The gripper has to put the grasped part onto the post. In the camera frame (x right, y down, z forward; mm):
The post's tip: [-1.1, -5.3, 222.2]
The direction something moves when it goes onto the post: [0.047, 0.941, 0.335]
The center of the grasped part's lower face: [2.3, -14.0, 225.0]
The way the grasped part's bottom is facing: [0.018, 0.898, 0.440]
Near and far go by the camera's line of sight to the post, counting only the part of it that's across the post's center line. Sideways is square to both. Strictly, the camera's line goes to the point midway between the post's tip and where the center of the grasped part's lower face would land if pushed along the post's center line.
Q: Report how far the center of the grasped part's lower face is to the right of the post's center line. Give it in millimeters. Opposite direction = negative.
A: 3.8
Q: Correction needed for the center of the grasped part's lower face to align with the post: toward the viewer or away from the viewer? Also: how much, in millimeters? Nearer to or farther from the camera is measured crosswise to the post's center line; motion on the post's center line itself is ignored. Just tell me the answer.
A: 5.5 mm toward
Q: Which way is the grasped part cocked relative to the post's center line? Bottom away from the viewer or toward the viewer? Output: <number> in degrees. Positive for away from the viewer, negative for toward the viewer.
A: 7
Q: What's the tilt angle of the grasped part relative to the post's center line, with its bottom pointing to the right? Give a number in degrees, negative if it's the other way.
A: -2
